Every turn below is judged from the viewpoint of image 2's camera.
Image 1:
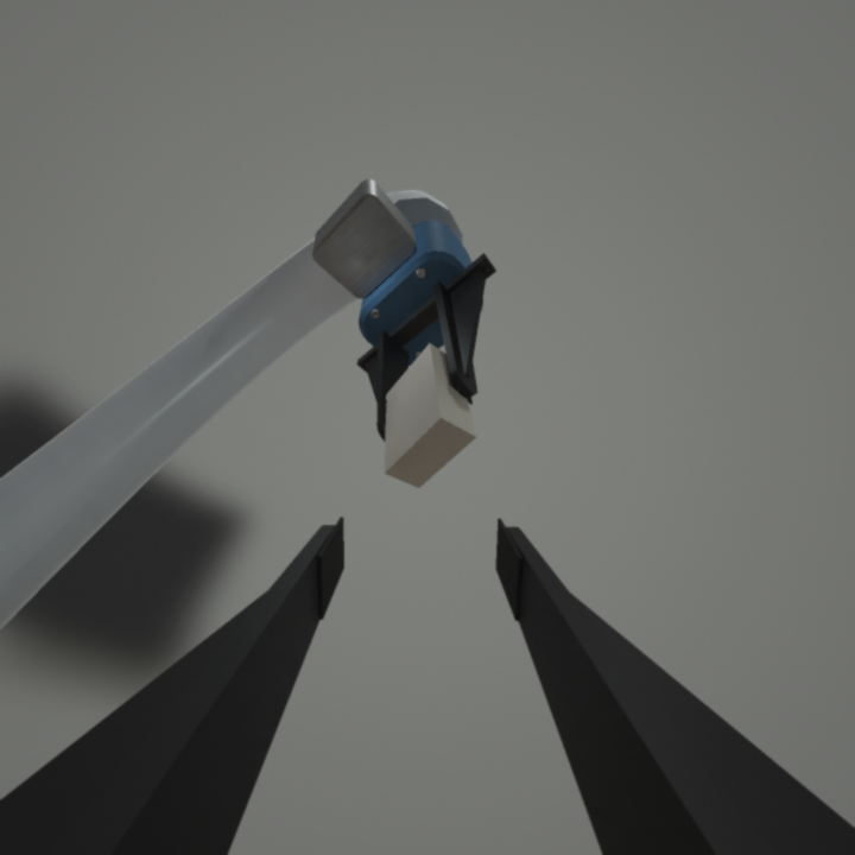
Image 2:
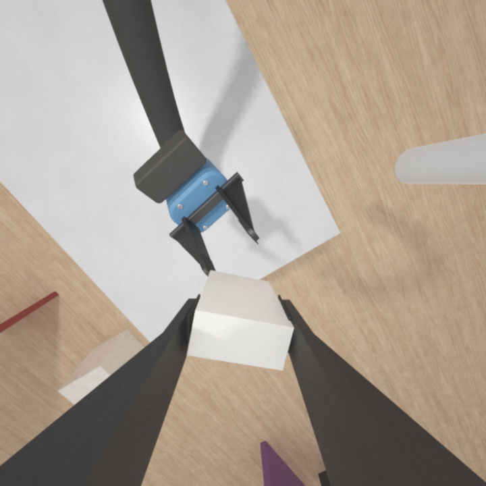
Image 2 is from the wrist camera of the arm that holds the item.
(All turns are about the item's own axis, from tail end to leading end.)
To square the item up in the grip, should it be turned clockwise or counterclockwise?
Counterclockwise
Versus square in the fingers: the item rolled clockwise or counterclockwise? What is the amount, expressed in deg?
Clockwise, 11°
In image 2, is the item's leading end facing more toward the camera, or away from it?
Away
